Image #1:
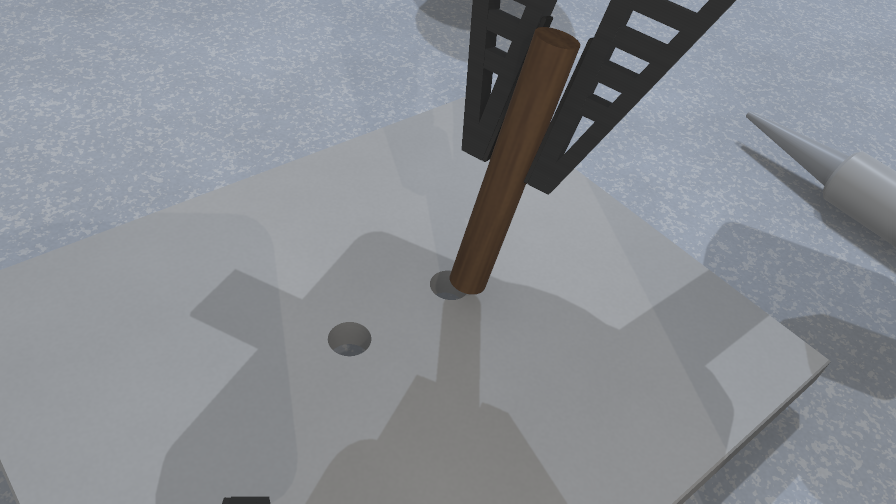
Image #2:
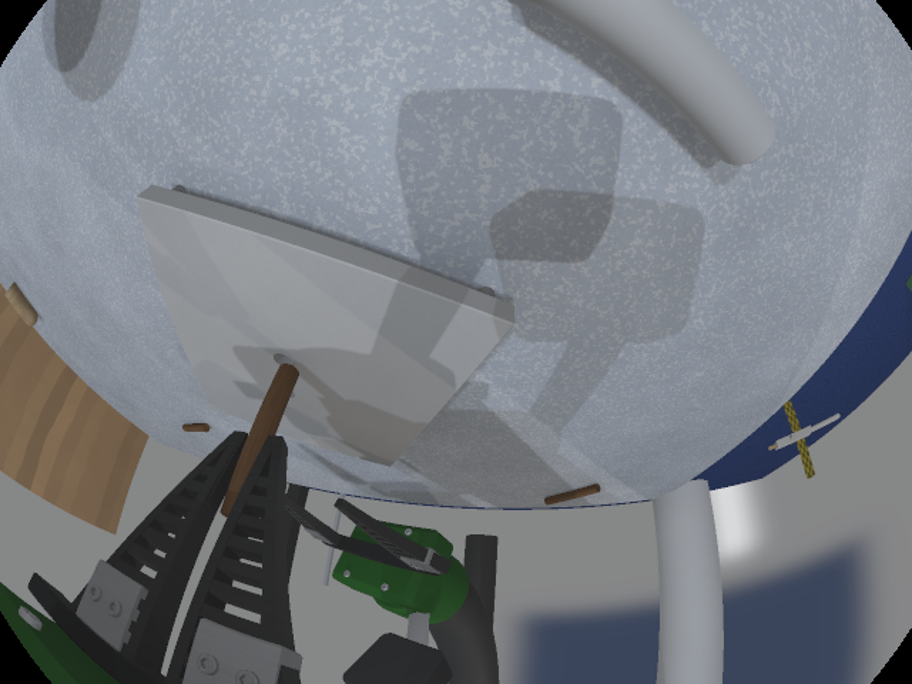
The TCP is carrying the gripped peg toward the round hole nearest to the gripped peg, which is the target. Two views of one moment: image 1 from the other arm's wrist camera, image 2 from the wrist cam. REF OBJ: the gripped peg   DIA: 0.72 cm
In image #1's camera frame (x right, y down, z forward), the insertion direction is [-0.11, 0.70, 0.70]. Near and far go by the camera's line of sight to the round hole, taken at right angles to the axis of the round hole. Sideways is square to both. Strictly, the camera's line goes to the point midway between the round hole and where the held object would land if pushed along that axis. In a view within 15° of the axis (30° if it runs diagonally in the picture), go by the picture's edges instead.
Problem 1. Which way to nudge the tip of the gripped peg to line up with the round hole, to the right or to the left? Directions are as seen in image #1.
Left
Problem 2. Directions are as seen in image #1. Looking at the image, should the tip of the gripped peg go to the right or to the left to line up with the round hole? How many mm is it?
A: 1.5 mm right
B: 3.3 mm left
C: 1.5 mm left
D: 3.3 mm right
B
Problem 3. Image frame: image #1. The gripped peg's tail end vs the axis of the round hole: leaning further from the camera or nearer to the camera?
Further
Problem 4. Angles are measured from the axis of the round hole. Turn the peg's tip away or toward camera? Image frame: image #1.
away
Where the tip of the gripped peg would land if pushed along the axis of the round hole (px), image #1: [465, 293]
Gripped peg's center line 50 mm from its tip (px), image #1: [556, 40]
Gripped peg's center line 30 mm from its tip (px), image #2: [256, 450]
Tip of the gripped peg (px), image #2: [289, 371]
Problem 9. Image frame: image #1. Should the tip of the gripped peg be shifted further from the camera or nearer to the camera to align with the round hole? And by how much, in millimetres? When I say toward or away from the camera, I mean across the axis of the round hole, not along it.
Further, 1.6 mm
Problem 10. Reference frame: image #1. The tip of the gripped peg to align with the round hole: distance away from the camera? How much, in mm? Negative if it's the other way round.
1.6
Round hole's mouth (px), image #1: [449, 285]
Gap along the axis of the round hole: 3.6 mm
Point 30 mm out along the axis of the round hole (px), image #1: [469, 165]
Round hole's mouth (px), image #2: [283, 360]
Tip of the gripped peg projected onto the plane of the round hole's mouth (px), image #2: [293, 362]
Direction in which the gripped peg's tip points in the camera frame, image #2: [-0.01, -0.65, 0.76]
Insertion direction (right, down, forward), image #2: [0.08, -0.76, 0.65]
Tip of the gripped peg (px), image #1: [467, 281]
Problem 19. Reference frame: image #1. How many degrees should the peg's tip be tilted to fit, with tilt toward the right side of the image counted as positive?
8°
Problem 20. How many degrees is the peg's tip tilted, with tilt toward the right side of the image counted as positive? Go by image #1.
-8°
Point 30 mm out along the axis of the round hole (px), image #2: [250, 442]
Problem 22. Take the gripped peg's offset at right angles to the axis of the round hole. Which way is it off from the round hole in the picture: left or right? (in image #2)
Right
